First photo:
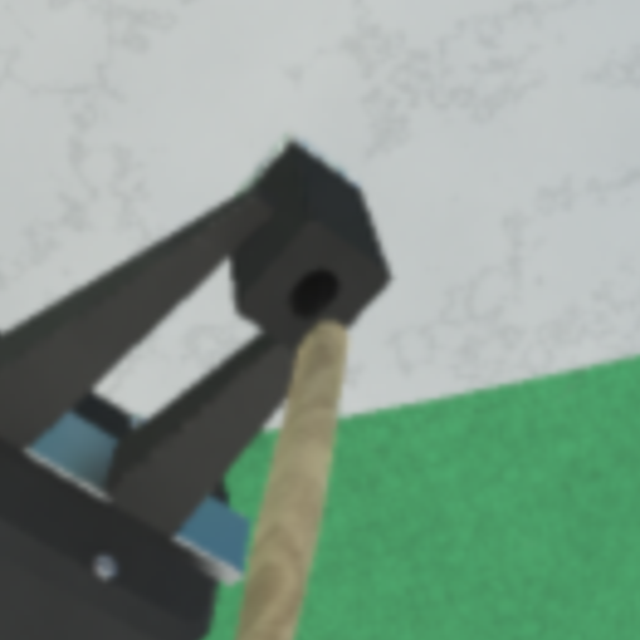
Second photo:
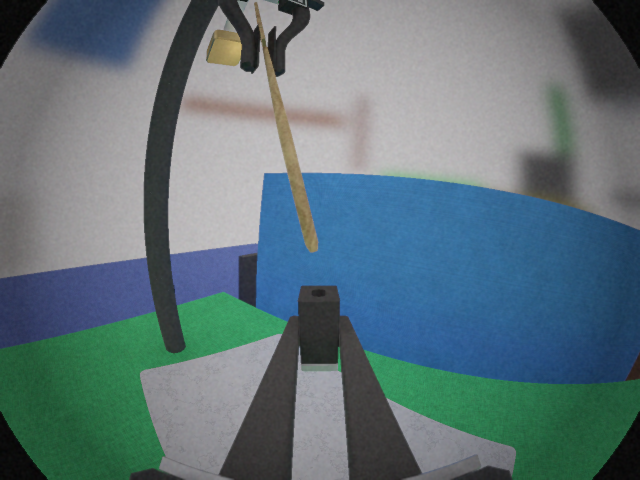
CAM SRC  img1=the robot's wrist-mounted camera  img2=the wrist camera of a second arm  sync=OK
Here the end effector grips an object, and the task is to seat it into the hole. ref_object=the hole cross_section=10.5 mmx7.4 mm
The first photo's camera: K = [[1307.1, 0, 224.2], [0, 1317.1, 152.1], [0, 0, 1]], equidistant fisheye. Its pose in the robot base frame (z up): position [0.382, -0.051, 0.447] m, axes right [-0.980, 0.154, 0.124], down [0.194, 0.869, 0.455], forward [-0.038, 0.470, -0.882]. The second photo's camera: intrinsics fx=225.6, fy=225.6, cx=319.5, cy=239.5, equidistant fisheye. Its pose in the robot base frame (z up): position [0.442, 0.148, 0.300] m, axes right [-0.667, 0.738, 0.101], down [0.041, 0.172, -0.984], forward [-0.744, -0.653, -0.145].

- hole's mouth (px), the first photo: [313, 294]
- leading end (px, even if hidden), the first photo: [326, 337]
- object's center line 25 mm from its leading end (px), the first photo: [312, 408]
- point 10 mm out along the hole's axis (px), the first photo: [319, 323]
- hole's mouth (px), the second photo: [318, 292]
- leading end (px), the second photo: [313, 250]
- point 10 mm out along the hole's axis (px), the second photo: [318, 273]
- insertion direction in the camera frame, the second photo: [0.00, 0.99, 0.13]
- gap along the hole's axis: 20.7 mm
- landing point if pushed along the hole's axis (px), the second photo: [314, 291]
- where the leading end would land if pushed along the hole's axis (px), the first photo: [312, 276]
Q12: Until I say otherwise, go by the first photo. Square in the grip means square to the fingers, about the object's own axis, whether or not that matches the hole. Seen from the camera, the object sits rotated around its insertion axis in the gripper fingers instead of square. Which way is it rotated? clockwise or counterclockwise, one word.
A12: clockwise
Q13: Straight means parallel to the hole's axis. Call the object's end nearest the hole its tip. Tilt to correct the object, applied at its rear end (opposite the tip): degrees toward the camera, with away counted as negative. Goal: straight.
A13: -10°
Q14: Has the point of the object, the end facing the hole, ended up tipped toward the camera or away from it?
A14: Away from it
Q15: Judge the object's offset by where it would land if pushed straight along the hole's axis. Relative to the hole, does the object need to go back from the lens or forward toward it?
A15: Back from the lens, 3.5 mm.
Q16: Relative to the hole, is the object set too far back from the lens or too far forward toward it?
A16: Too far forward toward the lens, 3.5 mm.
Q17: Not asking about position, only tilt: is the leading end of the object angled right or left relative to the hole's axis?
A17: right
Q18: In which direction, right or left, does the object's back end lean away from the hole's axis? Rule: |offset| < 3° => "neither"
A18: left
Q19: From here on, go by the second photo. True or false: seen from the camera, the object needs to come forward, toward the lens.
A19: True
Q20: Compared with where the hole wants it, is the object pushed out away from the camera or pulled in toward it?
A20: Pushed out
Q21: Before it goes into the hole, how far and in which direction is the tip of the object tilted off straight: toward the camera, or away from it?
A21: 2° away from the camera
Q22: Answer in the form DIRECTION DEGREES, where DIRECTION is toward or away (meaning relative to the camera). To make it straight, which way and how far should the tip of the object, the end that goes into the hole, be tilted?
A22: toward 2
